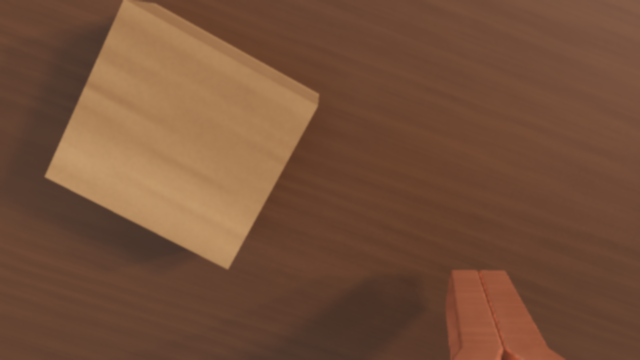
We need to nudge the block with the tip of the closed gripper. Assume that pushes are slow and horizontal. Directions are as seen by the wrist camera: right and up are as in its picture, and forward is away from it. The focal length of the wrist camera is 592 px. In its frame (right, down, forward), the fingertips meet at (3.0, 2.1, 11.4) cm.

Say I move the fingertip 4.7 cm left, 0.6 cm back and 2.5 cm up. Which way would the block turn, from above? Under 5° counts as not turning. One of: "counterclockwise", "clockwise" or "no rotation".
no rotation

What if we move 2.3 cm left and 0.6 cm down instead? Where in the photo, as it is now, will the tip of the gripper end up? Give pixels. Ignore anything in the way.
(357, 322)
